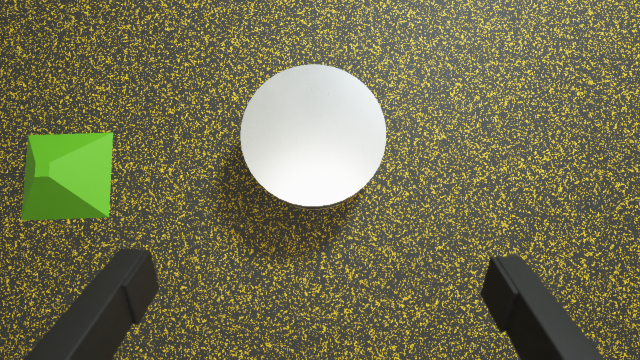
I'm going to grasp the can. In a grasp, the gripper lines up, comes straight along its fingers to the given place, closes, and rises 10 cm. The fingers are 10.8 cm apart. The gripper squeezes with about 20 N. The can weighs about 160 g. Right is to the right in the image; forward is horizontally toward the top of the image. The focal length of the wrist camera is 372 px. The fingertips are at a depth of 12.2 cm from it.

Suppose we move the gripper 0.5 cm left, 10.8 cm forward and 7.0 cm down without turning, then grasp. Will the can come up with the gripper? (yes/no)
no

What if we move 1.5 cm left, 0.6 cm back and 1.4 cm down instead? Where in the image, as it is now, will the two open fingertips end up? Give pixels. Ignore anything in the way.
[131, 282] and [428, 287]

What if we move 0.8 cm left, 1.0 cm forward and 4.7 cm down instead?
[185, 236] and [421, 240]
